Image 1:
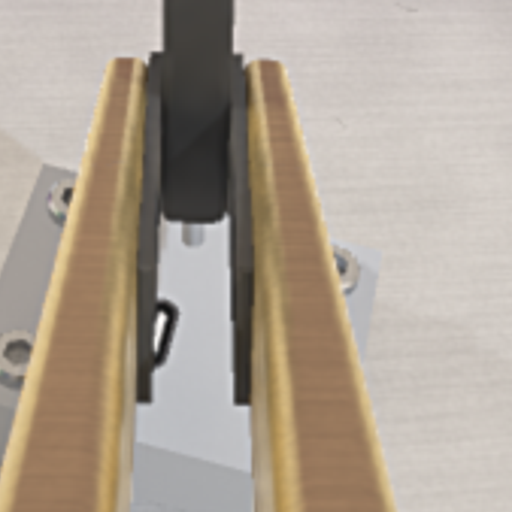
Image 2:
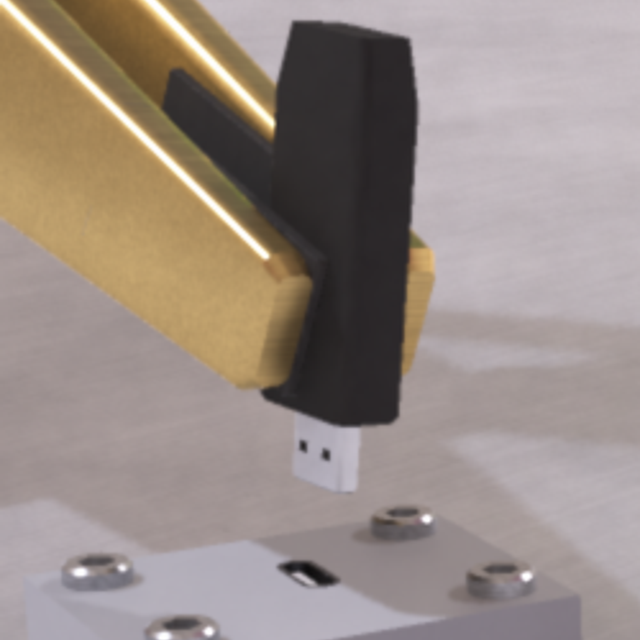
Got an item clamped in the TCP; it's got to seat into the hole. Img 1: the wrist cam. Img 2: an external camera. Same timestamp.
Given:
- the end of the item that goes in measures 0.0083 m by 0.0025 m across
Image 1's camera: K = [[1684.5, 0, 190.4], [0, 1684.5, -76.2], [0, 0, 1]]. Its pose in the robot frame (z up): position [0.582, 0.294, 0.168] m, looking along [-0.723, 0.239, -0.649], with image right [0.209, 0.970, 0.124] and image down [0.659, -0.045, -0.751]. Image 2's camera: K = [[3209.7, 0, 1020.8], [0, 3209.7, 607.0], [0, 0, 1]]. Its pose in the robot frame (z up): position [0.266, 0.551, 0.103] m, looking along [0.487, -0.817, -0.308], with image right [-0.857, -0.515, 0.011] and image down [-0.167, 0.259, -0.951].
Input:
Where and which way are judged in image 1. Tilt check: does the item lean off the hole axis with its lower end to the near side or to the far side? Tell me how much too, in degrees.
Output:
Near side, 1 deg
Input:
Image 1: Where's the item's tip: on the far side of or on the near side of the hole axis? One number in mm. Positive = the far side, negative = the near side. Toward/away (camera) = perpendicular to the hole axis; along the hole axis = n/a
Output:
7.8
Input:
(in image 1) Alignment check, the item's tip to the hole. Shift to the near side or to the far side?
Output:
Near side
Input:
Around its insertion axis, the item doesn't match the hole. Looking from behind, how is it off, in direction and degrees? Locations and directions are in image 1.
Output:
Counter-clockwise by 12°
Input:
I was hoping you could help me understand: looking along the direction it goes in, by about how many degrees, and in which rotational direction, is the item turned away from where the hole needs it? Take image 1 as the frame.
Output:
12° counterclockwise
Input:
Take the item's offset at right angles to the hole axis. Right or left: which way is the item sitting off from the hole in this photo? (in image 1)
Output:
right
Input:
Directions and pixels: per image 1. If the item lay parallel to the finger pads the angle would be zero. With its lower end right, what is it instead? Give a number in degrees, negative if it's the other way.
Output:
0
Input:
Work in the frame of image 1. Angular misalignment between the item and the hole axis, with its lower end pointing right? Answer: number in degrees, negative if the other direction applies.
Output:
7
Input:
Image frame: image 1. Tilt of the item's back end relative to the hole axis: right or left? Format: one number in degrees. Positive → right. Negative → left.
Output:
-7
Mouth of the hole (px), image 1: [156, 333]
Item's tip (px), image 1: [193, 220]
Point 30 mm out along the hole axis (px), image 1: [189, 156]
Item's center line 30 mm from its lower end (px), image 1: [197, 19]
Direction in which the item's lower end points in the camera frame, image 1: [-0.01, 0.78, 0.63]
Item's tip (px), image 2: [324, 484]
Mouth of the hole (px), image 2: [308, 574]
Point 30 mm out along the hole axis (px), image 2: [289, 266]
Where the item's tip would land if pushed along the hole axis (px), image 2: [330, 597]
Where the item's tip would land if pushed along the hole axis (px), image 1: [181, 280]
